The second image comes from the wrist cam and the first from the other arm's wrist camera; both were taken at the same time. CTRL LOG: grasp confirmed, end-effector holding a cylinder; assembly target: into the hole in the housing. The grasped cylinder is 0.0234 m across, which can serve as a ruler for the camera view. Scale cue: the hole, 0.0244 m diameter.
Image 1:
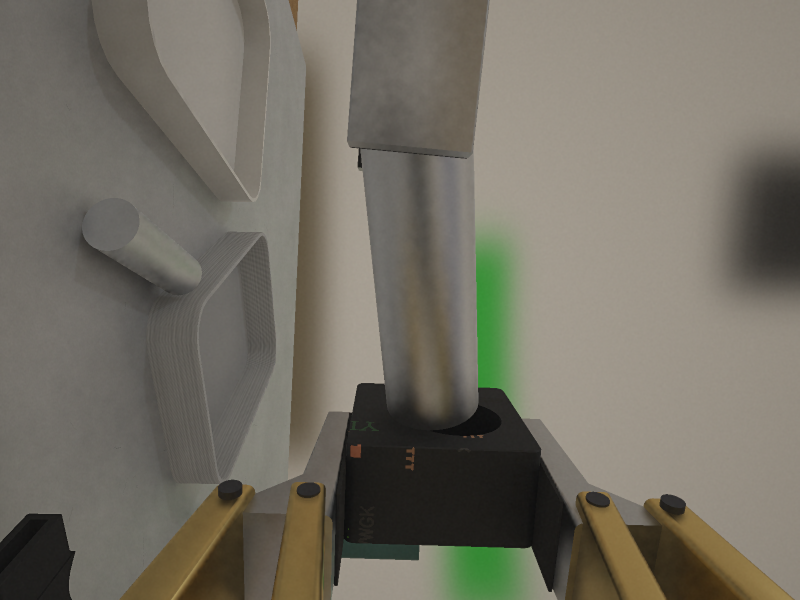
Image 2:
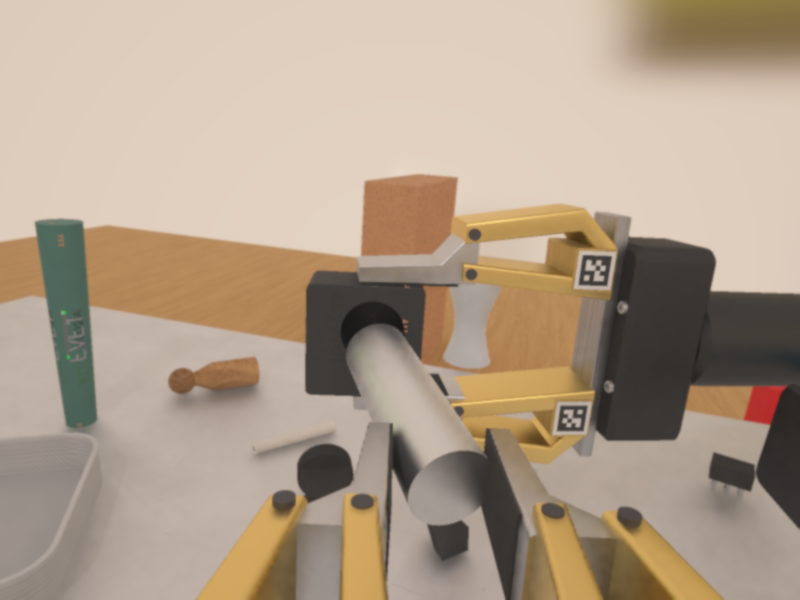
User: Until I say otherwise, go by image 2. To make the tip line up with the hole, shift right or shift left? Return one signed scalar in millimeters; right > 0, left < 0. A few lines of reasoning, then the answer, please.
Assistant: Tip at (376, 352), hole at (372, 332)
Gap along the axis ≈ 4.6 mm
Pushed straight in, it lands at (376, 348)
Its miss has a component of 3.8 px right
Scale that way ≈ 2.62 px/mm
Offset = 3.8 / 2.62 = 1.5 mm
Answer: -1.5
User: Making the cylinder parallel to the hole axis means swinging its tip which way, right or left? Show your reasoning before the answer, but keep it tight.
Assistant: Tip at (376, 352)
50 mm back along its center line: (420, 431)
If it were straight, that would be at (378, 414)
The difference has a component of 43.2 px right
At about 3.47 px/mm, that's 43.2 / 3.47 = 12.4 mm
Its rear end leans asin(12.4 / 50) = 14° that way, so its tip points left
Answer: right
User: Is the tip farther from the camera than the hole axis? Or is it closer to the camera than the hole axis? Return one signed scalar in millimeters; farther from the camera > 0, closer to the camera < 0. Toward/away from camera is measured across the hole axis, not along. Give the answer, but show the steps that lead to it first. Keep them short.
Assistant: Image 2: tip at (376, 352), hole at (372, 332)
Image 1: tip at (432, 401), hole at (454, 416)
Let g be the gap along the axis, d the offset away from image 2's camera, and s the offset to the right in image 2
s ≈ 1.4 mm
In image 2 it looks 7.4 mm out along the axis: 0.31 g + 0.95 d - 0.01 s = 7.4
In image 1 it looks 3.3 mm out along the axis: 0.93 g - 0.07 d - 0.35 s = 3.3
Solving: g = 4.6 mm, d = 6.3 mm
Answer: +6.3
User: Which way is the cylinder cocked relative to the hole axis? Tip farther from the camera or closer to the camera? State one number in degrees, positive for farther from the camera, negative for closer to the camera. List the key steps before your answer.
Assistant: Tip at (376, 352)
50 mm back along its center line: (420, 431)
If it were straight, that would be at (378, 414)
The difference has a component of 22.2 px farther from the camera
At about 3.15 px/mm, that's 22.2 / 3.15 = 7.0 mm
Its rear end leans asin(7.0 / 50) = 8° that way, so its tip points closer to the camera
Answer: -8
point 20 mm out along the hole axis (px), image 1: (459, 342)
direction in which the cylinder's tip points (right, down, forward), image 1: [0.08, 0.91, 0.41]
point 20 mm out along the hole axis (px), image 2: (372, 350)
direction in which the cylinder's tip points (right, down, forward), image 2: [-0.30, -0.38, 0.88]
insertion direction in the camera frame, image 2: [-0.05, -0.26, 0.97]
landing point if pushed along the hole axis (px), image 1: (431, 418)
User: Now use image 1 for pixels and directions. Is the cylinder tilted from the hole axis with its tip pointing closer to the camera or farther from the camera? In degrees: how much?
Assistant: 16° farther
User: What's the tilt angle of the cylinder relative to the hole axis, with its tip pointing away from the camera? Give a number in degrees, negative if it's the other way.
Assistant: +16
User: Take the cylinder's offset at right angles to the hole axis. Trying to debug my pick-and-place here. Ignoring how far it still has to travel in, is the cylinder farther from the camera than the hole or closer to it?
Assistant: Closer
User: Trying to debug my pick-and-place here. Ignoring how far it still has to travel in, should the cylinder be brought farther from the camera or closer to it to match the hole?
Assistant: Farther
